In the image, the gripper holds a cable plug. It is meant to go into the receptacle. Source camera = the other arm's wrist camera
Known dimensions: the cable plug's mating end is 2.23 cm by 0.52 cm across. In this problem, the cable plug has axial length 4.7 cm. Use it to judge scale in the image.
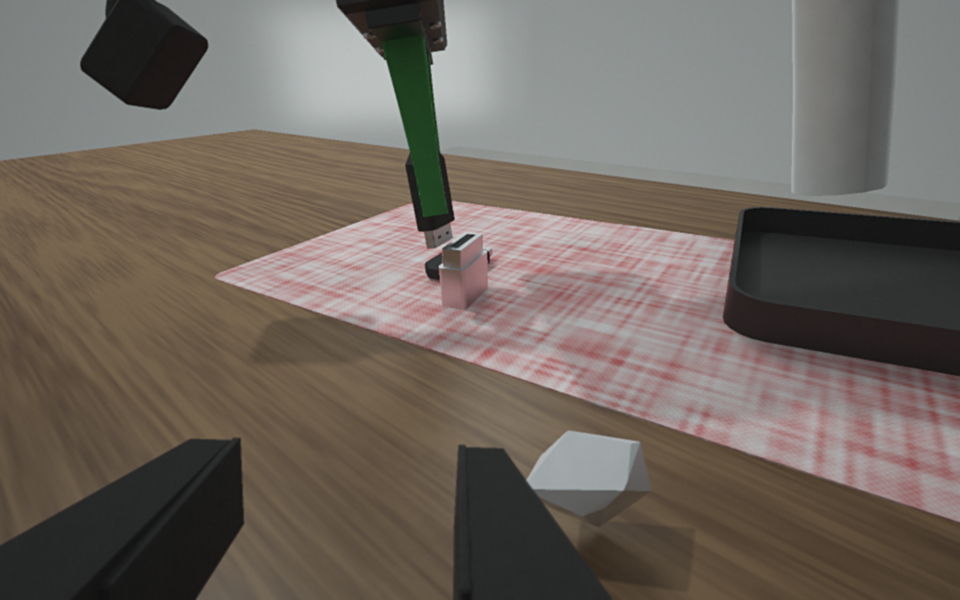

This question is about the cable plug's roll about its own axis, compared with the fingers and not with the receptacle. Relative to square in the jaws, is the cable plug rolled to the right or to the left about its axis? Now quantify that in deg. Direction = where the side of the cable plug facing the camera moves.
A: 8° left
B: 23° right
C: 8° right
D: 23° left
D

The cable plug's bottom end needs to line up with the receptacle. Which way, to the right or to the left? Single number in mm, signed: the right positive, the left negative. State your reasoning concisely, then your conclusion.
Lower end at x=440, y=243, receptacle at x=462, y=240
Gap along the axis ≈ 2.1 mm
Pushed straight in, it lands at x=440, y=247
Its miss has a component of 22.5 px to the left
Scale that way ≈ 1.93 px/mm
Offset = 22.5 / 1.93 = 11.7 mm
So: +11.7

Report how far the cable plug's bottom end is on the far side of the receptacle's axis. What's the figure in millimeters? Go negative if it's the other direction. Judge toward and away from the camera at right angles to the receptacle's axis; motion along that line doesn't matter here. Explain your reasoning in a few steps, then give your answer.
Lower end at x=440, y=243, receptacle at x=462, y=240
Gap along the axis ≈ 2.1 mm
Pushed straight in, it lands at x=440, y=247
Its miss has a component of 5.6 px nearer to the camera
Scale that way ≈ 0.63 px/mm
Offset = 5.6 / 0.63 = 8.9 mm
So: -8.9

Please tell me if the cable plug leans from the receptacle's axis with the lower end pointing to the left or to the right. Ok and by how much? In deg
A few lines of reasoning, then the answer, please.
Lower end at x=440, y=243
10 mm back along its center line: x=436, y=224
If it were straight, that would be at x=439, y=224
The difference has a component of 2.2 px to the left
At about 2.0 px/mm, that's 2.2 / 2.0 = 1.1 mm
Its tail end leans asin(1.1 / 10) = 6° that way, so its lower end points to the right
So: 6° right

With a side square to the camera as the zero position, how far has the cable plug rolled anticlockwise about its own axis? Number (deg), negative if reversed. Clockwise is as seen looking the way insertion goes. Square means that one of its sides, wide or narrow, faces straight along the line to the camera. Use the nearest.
-27

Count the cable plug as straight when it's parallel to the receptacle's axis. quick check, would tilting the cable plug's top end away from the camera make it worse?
yes

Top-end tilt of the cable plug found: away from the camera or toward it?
The top end is tilted 8° away from the camera.

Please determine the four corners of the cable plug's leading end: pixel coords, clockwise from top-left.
x=426, y=249, x=444, y=239, x=453, y=238, x=435, y=248

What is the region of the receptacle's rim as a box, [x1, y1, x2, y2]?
[448, 233, 476, 248]

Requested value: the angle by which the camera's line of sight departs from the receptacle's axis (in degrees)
71

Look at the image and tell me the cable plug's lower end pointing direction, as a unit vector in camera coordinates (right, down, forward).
[0.15, 0.94, 0.30]

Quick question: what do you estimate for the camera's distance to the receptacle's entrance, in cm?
27.1 cm

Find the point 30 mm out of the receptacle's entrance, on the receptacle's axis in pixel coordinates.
x=459, y=183

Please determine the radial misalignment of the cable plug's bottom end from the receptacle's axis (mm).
14.7
